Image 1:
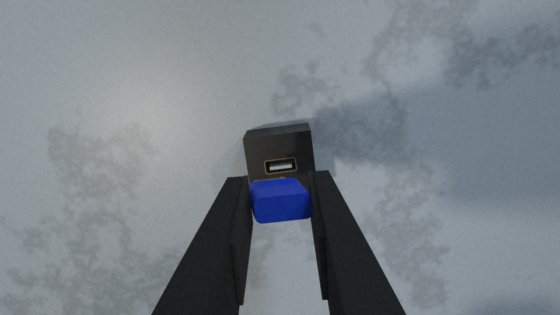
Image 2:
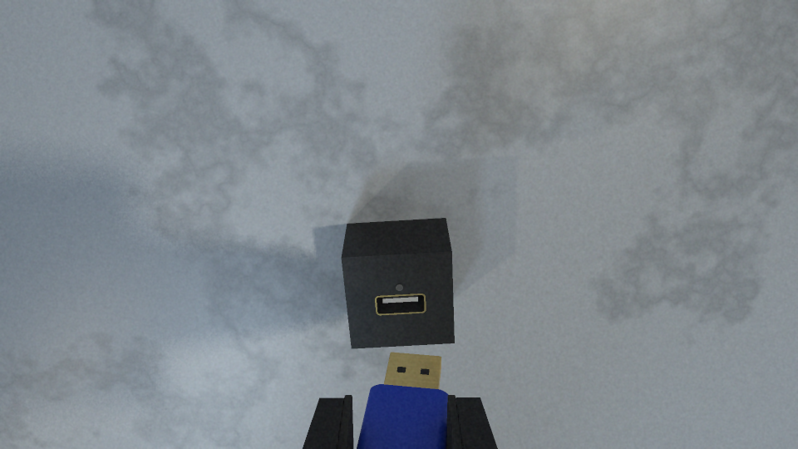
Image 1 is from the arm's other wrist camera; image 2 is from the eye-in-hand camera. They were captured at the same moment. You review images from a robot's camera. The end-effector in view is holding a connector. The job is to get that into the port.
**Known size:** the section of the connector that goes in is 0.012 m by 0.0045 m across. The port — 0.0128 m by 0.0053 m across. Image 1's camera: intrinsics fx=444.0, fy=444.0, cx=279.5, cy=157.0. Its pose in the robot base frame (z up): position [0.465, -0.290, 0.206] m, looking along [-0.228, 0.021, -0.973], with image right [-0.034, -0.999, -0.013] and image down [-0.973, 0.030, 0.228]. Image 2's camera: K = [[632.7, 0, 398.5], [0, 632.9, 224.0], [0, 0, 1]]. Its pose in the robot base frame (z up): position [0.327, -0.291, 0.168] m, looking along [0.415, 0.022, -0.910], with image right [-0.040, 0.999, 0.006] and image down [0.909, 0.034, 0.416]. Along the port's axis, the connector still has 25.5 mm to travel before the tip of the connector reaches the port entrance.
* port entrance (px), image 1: (280, 165)
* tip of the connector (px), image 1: (270, 184)
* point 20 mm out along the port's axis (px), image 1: (279, 178)
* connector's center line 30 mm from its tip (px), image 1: (279, 201)
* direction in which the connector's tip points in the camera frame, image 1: [-0.11, -0.11, 0.99]
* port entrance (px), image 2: (400, 304)
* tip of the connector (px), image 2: (415, 360)
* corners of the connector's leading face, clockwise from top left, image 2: (390, 351), (441, 355), (441, 370), (390, 365)
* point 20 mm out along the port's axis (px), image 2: (401, 348)
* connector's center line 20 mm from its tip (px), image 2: (405, 427)
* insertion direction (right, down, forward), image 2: [-0.01, -0.42, 0.91]
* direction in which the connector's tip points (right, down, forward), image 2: [0.13, -0.51, 0.85]
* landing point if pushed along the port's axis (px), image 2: (413, 303)
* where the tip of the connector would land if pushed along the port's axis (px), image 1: (272, 167)
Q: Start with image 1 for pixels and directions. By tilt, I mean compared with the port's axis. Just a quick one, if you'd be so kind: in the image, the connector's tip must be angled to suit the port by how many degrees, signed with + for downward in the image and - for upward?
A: -7°
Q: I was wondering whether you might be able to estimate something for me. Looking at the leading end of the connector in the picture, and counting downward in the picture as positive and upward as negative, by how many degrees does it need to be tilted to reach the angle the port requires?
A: -7°
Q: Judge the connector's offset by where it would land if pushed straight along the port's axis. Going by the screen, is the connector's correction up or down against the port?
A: The correction is up on the screen.
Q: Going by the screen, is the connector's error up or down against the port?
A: The error is down on the screen.
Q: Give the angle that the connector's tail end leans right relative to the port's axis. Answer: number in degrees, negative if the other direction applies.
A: +7
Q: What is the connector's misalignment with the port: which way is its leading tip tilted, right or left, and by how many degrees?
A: Left, 7 degrees
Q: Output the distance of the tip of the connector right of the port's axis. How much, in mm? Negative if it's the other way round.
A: -3
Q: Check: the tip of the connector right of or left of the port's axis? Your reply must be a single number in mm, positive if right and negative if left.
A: -3
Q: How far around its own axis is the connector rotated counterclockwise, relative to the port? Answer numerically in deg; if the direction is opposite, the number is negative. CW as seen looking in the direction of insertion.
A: -3
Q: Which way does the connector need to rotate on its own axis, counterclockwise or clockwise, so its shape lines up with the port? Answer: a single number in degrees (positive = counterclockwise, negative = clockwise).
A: +3
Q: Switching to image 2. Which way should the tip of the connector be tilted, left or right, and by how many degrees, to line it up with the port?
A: Left, 8 degrees
